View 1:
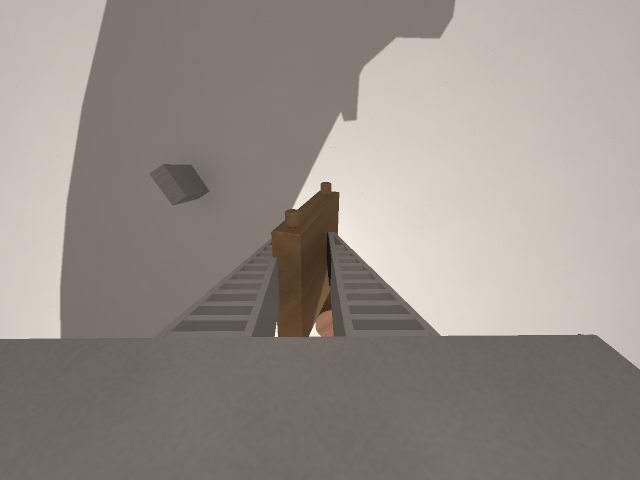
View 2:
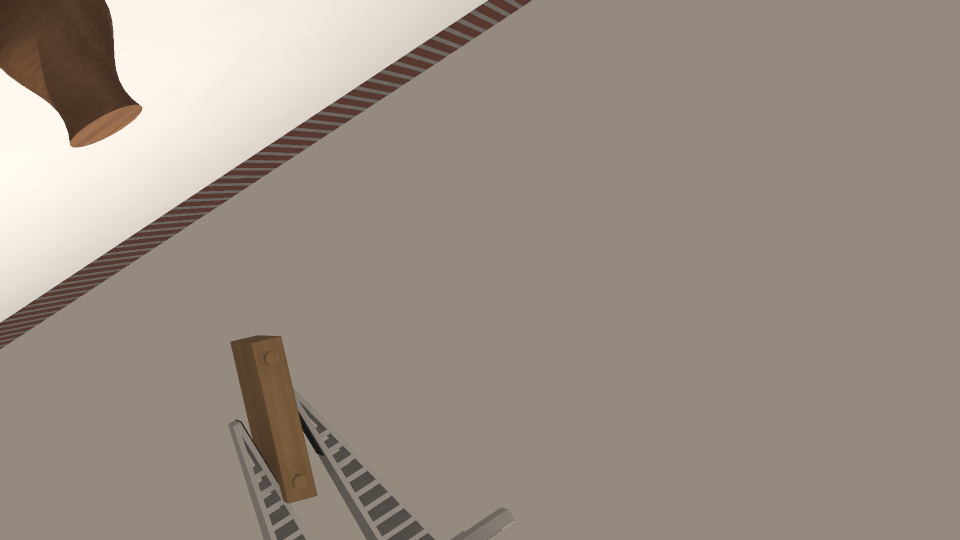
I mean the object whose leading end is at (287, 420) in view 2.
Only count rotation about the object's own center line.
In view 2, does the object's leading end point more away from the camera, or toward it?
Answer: toward

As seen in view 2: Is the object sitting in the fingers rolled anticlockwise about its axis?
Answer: no

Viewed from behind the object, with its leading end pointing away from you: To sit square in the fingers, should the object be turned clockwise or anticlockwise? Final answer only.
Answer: clockwise
